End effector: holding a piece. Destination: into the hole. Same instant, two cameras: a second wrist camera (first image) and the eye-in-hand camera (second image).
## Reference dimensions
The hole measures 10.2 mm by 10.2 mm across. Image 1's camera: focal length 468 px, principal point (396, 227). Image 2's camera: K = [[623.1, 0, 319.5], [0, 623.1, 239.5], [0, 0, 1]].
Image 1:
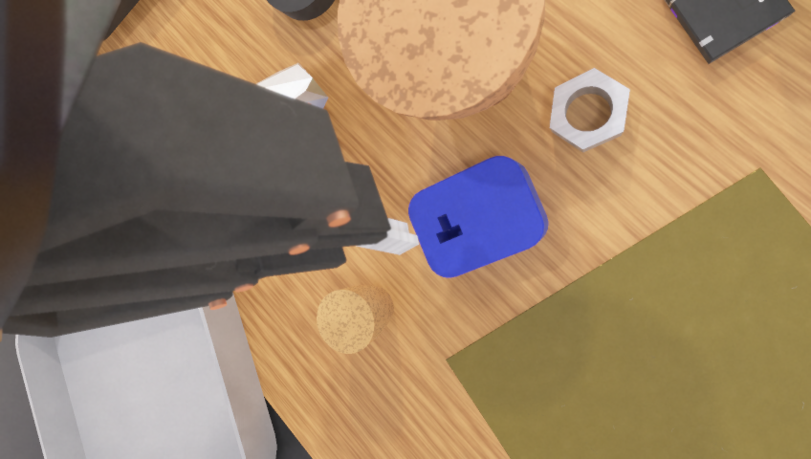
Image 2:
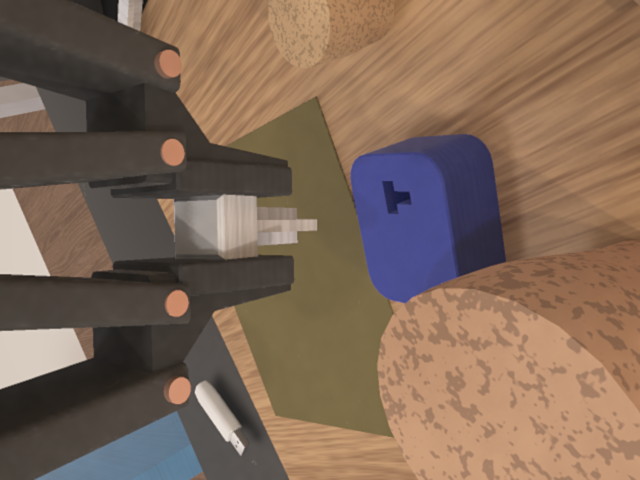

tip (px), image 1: (406, 237)
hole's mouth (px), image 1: (446, 227)
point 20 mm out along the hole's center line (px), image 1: (431, 230)
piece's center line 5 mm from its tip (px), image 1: (395, 234)
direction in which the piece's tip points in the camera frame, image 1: [0.72, 0.18, 0.67]
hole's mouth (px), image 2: (397, 197)
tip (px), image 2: (301, 225)
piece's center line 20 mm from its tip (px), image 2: (258, 226)
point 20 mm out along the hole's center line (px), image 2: (348, 218)
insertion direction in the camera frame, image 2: [0.74, -0.33, 0.59]
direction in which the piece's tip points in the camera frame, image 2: [0.47, -0.03, 0.88]
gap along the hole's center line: 36.3 mm
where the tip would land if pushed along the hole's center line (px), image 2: (396, 186)
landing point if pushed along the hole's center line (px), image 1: (438, 230)
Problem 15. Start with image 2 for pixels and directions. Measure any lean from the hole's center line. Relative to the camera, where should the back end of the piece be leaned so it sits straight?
Away from the camera
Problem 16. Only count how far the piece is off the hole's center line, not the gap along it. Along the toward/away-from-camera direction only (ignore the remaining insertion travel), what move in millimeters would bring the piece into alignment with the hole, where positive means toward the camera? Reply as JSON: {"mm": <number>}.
{"mm": -1.3}
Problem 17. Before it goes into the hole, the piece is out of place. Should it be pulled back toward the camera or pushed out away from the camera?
Pushed out
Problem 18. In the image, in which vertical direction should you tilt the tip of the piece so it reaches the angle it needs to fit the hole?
Up
